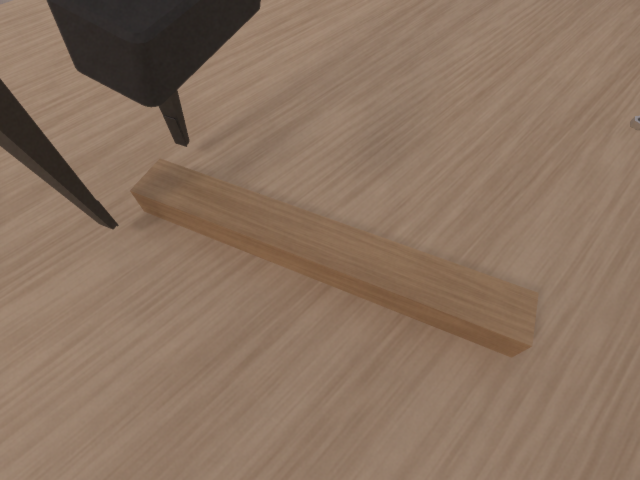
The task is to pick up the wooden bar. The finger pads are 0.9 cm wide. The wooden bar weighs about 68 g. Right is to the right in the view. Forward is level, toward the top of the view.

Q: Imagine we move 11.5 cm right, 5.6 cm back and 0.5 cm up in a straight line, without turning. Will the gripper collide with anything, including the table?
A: No.
